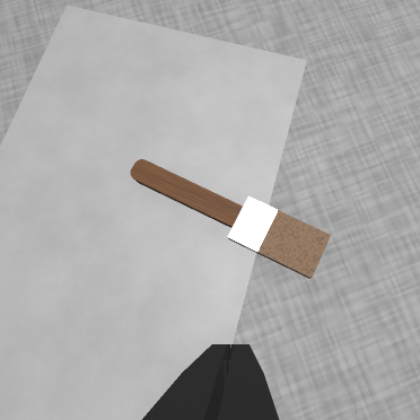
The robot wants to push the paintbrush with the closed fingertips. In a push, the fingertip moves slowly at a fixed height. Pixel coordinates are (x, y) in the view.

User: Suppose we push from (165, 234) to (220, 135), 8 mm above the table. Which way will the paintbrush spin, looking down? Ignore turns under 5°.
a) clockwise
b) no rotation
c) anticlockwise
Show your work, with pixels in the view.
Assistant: In the view, it goes mostly up.
The center of mass is at (238, 218).
The push's line passes left of the center of mass.
Pushing up, left of the center of mass, turns it clockwise.
Answer: a
